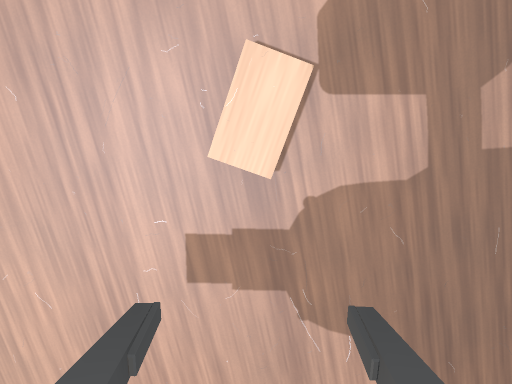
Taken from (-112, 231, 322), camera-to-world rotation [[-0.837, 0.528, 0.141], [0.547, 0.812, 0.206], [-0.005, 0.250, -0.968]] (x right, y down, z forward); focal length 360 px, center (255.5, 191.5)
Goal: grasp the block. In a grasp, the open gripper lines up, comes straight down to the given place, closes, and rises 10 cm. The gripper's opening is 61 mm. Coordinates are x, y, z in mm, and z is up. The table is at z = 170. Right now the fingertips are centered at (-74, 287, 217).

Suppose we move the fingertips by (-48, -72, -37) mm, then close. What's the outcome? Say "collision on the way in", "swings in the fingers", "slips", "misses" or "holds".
slips

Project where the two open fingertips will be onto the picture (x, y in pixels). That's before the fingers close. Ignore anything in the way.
(175, 44) and (341, 47)

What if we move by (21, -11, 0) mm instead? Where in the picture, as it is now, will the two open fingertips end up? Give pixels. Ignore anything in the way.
(90, 316) and (275, 319)

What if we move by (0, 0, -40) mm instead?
(185, 258) and (325, 260)
